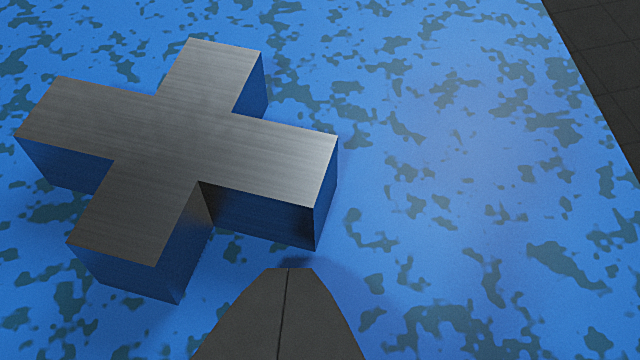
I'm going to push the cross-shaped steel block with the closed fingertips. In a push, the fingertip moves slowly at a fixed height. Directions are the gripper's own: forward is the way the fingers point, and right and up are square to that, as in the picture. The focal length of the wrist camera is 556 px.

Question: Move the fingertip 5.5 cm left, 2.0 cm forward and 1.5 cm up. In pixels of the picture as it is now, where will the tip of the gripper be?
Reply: (102, 199)

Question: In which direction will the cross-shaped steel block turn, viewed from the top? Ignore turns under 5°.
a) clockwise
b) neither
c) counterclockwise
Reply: a
